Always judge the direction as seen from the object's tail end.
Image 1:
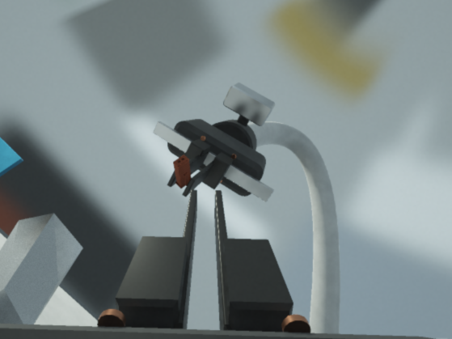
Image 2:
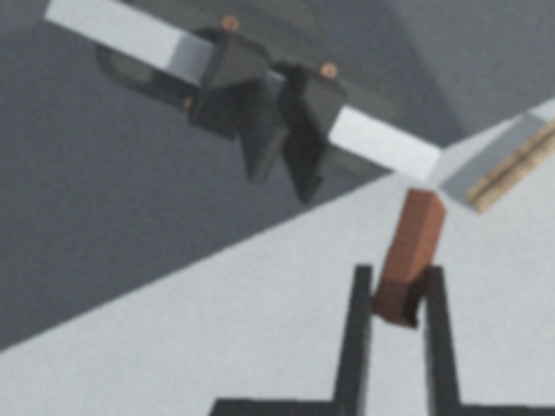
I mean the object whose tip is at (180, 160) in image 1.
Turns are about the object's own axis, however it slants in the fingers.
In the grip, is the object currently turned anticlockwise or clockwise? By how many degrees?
18.2° anticlockwise
